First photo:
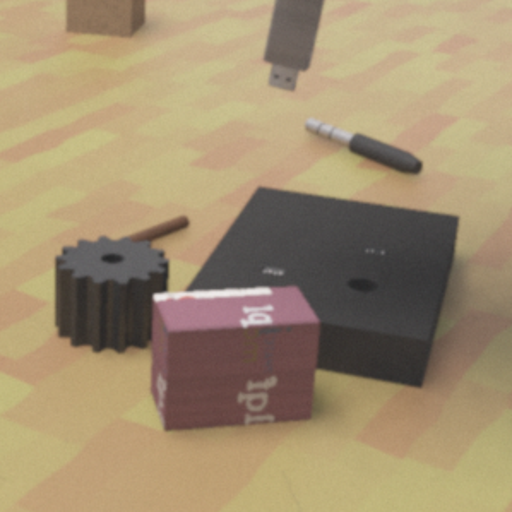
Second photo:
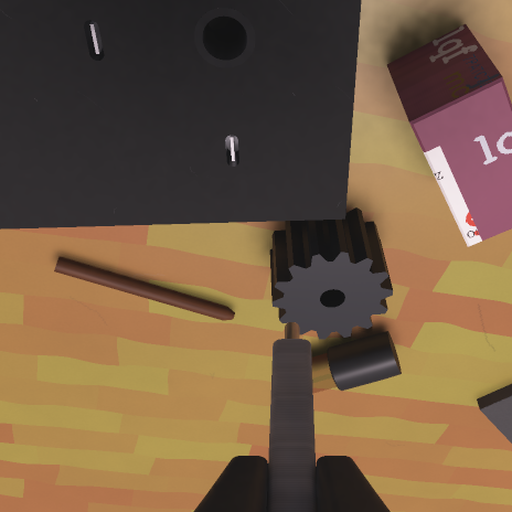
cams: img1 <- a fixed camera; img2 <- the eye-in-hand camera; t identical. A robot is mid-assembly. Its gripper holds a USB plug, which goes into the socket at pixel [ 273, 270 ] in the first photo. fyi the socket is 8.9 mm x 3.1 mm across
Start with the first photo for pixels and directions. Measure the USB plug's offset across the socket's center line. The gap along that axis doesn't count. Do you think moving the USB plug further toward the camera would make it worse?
Yes
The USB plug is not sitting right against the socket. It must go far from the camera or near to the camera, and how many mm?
Far from the camera, by 11.3 mm.
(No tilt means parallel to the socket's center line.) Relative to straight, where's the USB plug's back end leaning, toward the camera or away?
It's leaning away from the camera.
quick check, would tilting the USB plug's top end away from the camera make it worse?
yes
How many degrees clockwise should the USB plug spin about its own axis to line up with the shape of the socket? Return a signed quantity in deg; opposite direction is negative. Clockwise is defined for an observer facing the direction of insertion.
0
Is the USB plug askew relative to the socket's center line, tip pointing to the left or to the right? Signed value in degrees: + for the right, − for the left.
-8
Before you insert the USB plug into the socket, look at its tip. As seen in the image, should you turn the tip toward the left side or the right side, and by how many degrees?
The right side, 8 degrees
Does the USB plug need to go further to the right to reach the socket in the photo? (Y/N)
Y
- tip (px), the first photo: (281, 88)
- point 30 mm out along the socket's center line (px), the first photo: (280, 181)
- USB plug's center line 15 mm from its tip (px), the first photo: (291, 38)
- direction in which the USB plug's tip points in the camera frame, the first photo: [-0.18, 0.93, 0.33]
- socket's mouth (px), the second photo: (232, 151)
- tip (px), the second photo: (292, 339)
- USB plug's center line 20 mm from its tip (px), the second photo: (292, 430)
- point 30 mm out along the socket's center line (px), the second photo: (229, 225)
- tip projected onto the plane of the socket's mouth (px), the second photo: (278, 148)
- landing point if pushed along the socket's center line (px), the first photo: (266, 285)
